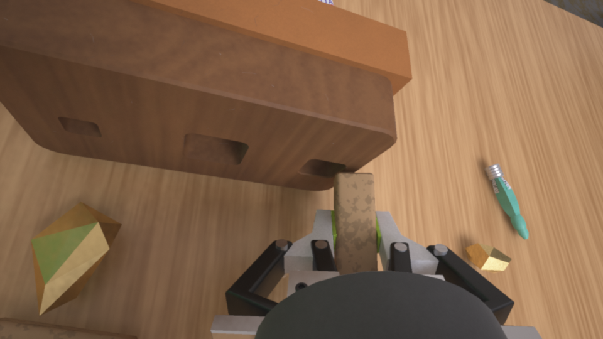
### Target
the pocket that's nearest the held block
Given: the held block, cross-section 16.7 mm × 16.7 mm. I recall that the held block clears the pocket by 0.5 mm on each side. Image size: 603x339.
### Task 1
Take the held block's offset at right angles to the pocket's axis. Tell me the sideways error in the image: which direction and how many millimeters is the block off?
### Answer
Right, 14 mm
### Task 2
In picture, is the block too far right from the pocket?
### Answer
Yes
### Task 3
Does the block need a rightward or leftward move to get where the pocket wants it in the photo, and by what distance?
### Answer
Leftward, 14 mm
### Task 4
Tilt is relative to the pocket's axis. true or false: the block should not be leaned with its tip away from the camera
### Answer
false
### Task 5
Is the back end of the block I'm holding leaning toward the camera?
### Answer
No.
